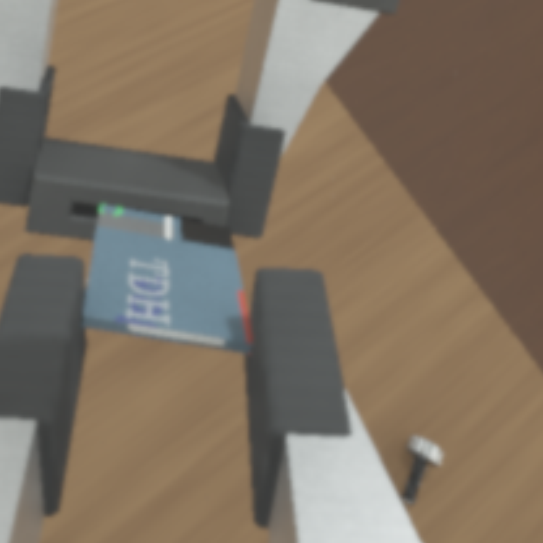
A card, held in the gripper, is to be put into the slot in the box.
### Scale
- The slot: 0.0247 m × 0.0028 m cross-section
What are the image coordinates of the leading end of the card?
(164, 220)

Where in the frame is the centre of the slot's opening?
(136, 218)

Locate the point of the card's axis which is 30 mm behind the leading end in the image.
(167, 326)

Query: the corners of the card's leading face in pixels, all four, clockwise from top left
(100, 204), (230, 227), (227, 237), (98, 214)

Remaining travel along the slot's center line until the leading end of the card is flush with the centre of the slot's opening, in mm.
7 mm

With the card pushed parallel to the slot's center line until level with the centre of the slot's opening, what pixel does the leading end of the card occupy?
(162, 205)

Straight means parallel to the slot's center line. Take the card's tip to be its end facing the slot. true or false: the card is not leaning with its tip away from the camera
true

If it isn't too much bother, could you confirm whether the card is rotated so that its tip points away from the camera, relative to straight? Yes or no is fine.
No

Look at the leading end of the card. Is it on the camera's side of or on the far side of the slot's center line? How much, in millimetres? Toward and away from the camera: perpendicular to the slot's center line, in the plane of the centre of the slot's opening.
Camera's side, 2 mm

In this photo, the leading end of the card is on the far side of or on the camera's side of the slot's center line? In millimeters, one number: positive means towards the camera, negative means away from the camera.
2

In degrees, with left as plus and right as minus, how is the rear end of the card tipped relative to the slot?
+3.5°

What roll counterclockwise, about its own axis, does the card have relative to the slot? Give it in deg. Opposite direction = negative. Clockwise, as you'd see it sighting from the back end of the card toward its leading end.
-1.3

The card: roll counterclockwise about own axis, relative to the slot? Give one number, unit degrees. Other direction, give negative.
-1.3

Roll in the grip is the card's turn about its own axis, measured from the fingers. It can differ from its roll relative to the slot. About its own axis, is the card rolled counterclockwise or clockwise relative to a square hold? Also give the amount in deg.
Clockwise, 9.0°

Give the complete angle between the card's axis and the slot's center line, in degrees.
4.8°
